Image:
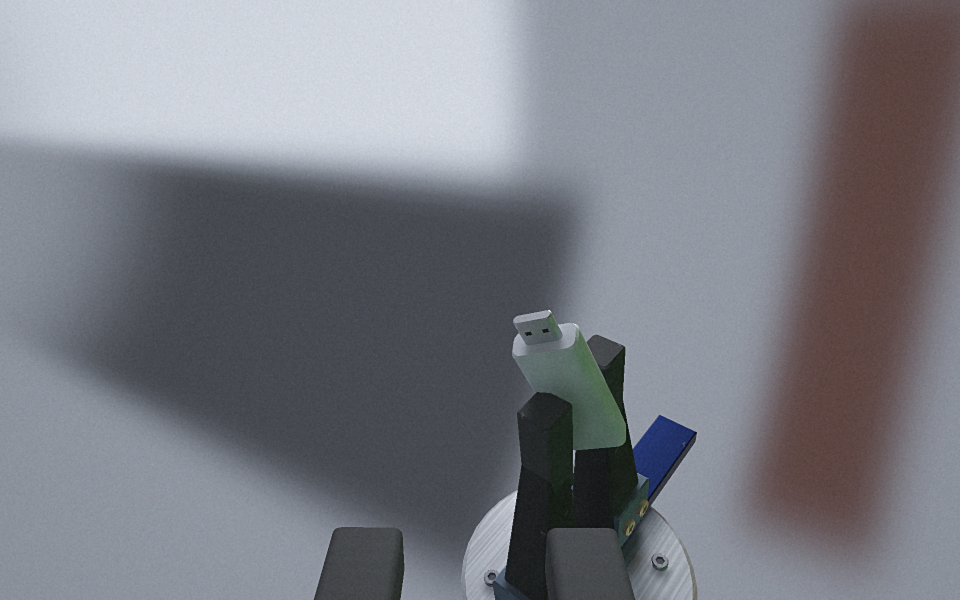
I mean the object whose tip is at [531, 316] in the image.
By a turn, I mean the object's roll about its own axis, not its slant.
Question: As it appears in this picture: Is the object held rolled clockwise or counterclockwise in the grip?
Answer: Counterclockwise
